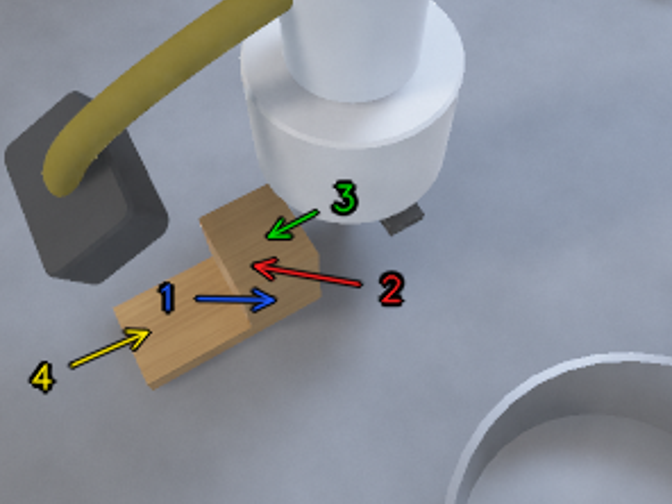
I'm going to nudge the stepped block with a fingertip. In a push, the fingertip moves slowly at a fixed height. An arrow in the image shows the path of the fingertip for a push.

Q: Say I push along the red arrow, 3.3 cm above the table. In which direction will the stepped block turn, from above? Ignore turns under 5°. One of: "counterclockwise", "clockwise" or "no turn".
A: counterclockwise
